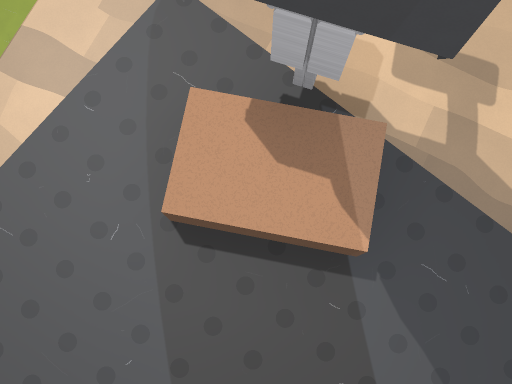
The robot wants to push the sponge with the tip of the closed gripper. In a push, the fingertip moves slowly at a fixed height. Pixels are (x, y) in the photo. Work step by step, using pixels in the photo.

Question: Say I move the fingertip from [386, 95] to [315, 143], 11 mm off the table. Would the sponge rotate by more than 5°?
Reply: Center of mass: [275, 173]
Looking along the push, its line passes 2 mm right of the center of mass.
The fingertip meets that side 44° from head-on, so it slides along it, and the force ends up left of the center of mass.
That turns it clockwise.
Answer: Yes
